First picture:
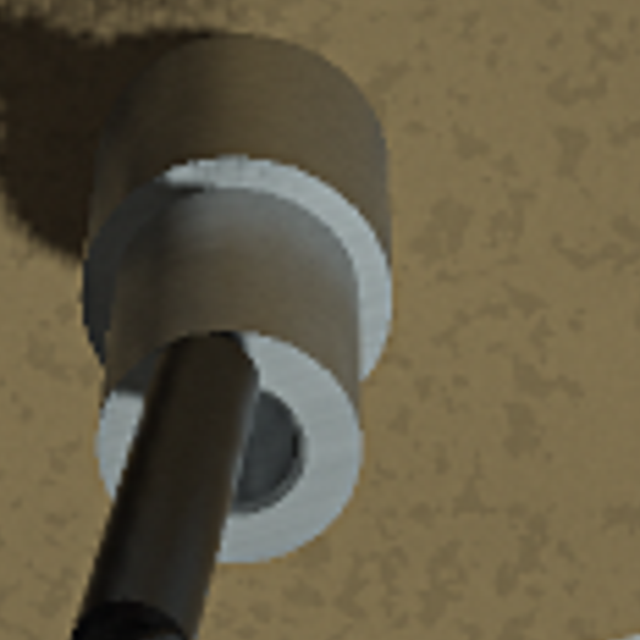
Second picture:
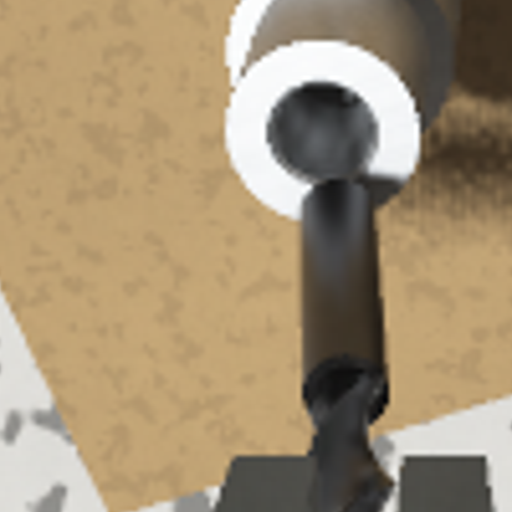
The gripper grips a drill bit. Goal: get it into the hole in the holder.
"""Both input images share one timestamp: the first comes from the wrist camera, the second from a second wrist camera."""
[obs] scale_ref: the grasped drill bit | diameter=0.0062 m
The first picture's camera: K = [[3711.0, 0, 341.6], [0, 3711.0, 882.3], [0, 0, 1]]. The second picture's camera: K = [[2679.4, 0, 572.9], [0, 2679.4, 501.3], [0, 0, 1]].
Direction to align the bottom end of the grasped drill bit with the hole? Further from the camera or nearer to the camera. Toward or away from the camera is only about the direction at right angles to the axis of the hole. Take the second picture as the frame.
Nearer
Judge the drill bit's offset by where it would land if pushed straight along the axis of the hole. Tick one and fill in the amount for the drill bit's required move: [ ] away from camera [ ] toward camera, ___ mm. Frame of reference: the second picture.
Toward camera, 5.4 mm
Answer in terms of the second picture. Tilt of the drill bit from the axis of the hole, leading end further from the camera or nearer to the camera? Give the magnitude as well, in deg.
Nearer, 0.9 deg
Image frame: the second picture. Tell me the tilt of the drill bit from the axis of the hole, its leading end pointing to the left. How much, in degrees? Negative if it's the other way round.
+5.9
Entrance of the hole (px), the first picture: (229, 449)
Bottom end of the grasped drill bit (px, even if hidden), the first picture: (208, 377)
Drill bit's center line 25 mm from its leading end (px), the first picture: (147, 591)
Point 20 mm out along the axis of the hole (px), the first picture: (220, 632)
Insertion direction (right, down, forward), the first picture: [0.00, -0.59, 0.81]
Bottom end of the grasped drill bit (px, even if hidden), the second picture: (337, 211)
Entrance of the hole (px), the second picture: (323, 133)
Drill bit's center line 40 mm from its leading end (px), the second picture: (348, 453)
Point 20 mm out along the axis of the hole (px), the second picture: (300, 228)
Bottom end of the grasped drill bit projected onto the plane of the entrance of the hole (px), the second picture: (339, 202)
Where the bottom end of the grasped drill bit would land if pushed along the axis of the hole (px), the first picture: (209, 360)
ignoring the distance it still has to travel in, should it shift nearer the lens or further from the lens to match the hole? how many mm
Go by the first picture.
further from the lens, 5.8 mm
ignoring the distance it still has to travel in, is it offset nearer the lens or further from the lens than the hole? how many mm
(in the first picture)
nearer the lens, 5.8 mm
